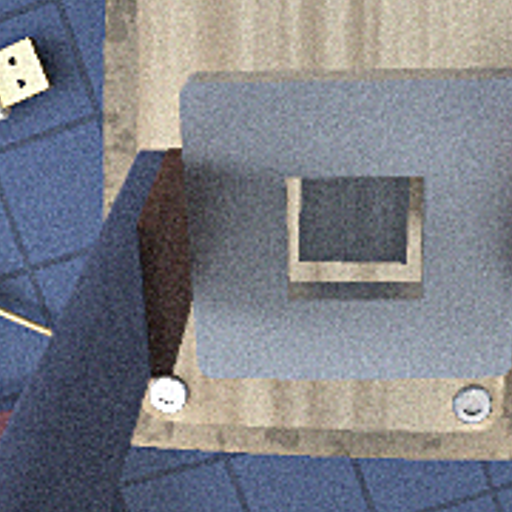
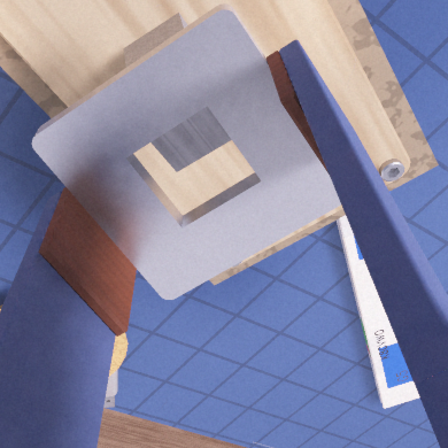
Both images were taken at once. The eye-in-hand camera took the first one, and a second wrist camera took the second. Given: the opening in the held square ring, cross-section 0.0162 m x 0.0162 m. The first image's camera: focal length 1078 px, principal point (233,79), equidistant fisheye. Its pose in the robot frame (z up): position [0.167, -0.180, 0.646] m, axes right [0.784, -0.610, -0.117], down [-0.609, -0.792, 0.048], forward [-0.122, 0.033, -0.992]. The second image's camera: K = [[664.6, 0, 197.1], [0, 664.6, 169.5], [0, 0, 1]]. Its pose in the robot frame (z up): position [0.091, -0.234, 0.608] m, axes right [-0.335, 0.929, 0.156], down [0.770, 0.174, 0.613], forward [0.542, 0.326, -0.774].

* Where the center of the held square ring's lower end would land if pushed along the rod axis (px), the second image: (186,129)
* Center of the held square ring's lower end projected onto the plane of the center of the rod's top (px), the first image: (355,211)

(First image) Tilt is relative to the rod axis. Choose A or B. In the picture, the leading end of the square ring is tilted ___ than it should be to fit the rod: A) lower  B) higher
B

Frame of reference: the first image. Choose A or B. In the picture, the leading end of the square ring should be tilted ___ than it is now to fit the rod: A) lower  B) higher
A
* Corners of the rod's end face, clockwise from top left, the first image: (300,153), (410,156), (406,263), (298,261)
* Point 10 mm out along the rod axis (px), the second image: (196,162)

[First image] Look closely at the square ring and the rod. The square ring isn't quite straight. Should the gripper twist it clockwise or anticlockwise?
clockwise
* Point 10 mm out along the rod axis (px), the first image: (353,223)

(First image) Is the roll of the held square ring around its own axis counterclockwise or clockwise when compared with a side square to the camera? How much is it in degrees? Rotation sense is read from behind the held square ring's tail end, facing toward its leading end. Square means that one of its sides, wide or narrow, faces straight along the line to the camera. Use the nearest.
0°
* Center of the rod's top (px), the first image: (354,209)
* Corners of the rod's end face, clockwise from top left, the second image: (134,124), (200,82), (239,135), (176,172)
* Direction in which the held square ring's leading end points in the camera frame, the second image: [0.00, -0.43, 0.90]
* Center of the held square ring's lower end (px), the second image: (194,158)
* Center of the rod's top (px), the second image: (188,129)
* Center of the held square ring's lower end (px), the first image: (354,223)
